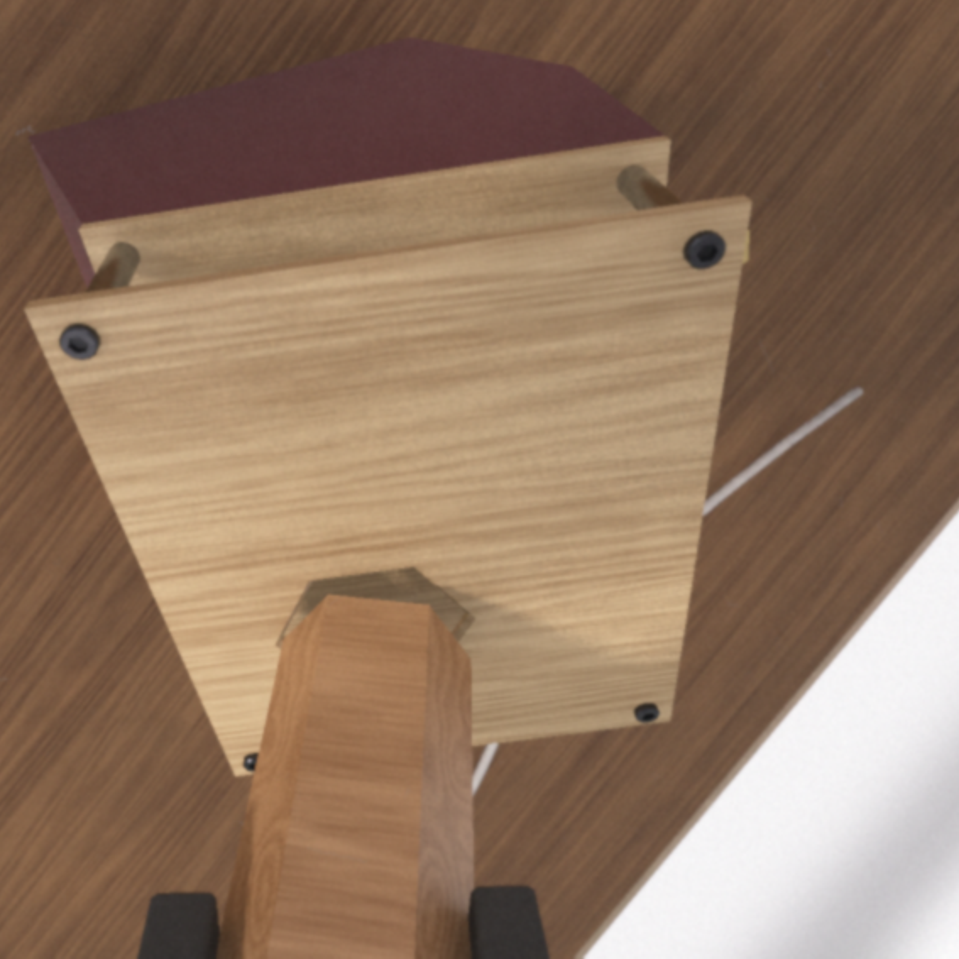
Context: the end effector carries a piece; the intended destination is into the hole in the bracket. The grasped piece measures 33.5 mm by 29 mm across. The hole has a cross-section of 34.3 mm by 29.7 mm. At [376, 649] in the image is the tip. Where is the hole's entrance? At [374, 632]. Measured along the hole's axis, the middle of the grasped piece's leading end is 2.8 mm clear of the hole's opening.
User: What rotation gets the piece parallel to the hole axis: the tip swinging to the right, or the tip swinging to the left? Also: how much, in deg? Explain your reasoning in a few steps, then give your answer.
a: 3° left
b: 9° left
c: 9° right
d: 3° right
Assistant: Tip at [376, 649]
30 mm back along its center line: [356, 838]
If it were straight, that would be at [389, 833]
The difference has a component of 33.3 px to the left
At about 6.95 px/mm, that's 33.3 / 6.95 = 4.8 mm
Its rear end leans asin(4.8 / 30) = 9° that way, so its tip points to the right
Answer: b
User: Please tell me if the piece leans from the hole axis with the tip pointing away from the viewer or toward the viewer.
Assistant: Toward
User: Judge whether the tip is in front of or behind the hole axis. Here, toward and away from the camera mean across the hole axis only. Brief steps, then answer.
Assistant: Tip at [376, 649], hole at [374, 632]
Gap along the axis ≈ 2.8 mm
Pushed straight in, it lands at [375, 635]
Its miss has a component of 3.7 px away from the viewer
Scale that way ≈ 3.5 px/mm
Offset = 3.7 / 3.5 = 1.1 mm
Answer: Behind
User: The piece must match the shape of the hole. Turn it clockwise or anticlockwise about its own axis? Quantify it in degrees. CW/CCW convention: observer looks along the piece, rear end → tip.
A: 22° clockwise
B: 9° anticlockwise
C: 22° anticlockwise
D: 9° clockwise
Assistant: B
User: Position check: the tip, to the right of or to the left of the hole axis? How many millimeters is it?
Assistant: Right, 0.1 mm
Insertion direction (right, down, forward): [-0.05, -0.54, 0.84]
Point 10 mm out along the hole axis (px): [378, 683]
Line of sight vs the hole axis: 54°
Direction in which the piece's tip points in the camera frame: [0.11, -0.59, 0.80]
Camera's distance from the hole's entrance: 14.1 cm
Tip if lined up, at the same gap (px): [375, 645]
